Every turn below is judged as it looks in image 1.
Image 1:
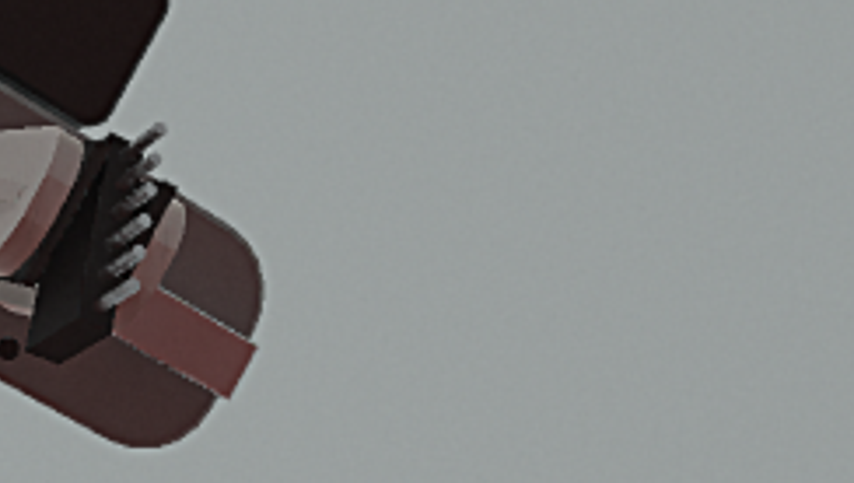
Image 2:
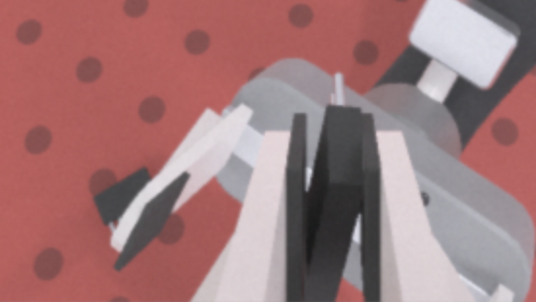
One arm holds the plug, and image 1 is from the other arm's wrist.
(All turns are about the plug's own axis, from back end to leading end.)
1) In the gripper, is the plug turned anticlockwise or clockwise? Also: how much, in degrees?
10 degrees anticlockwise
